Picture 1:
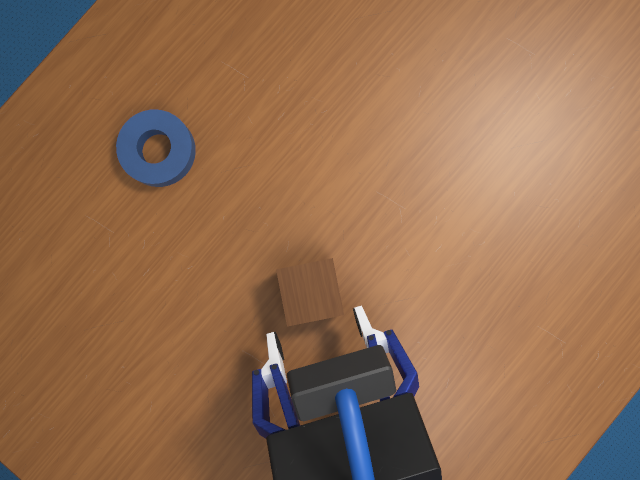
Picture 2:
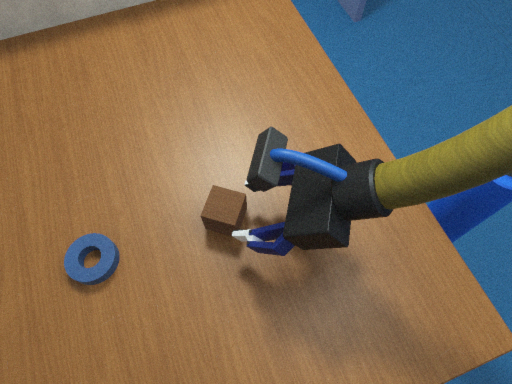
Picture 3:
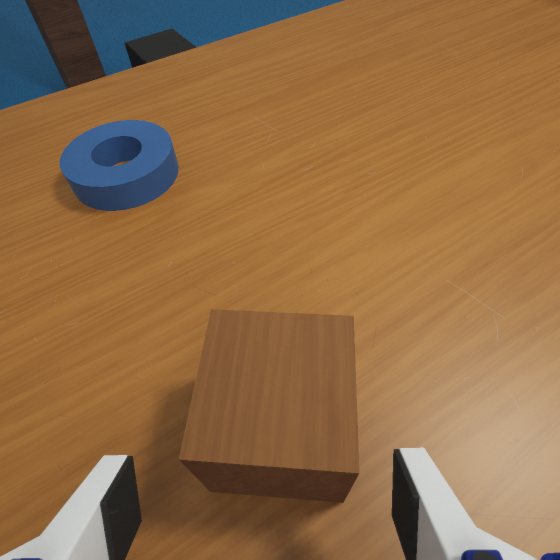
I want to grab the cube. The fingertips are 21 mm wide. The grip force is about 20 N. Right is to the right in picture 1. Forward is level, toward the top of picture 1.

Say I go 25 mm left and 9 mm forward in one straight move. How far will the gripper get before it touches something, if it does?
About 10 mm
